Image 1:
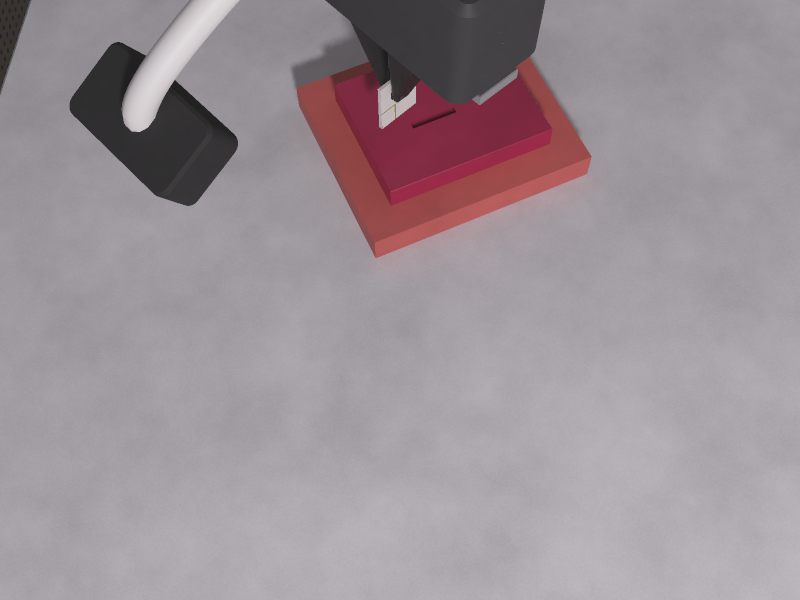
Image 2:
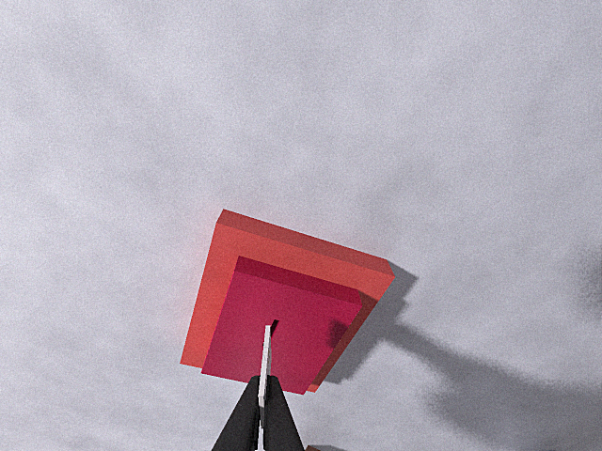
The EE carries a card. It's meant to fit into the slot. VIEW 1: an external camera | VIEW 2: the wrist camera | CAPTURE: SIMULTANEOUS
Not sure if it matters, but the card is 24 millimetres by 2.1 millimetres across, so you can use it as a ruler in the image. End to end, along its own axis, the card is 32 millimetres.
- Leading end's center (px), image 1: x=397, y=115
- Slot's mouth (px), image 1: x=433, y=117
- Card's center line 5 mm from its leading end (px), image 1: x=397, y=109
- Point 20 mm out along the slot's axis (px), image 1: x=434, y=95
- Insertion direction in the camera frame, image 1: [0.01, 0.44, 0.90]
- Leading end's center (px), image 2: x=268, y=342
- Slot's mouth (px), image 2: x=271, y=333
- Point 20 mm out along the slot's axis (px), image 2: x=268, y=364
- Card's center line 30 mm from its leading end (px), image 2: x=262, y=407
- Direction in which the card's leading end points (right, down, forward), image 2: [0.00, -0.48, 0.88]
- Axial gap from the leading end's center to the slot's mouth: 25 mm
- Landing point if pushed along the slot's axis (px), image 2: x=272, y=304
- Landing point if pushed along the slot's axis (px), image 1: x=398, y=142

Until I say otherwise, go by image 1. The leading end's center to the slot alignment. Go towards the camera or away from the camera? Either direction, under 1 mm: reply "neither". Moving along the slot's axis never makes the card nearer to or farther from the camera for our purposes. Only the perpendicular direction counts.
Away

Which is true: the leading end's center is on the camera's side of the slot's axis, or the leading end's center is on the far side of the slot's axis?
Camera's side

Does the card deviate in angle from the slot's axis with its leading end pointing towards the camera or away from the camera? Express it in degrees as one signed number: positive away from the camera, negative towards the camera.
0

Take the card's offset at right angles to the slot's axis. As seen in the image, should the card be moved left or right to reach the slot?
Right

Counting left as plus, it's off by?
19 mm

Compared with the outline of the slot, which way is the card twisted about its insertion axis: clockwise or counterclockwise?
It's twisted counterclockwise.
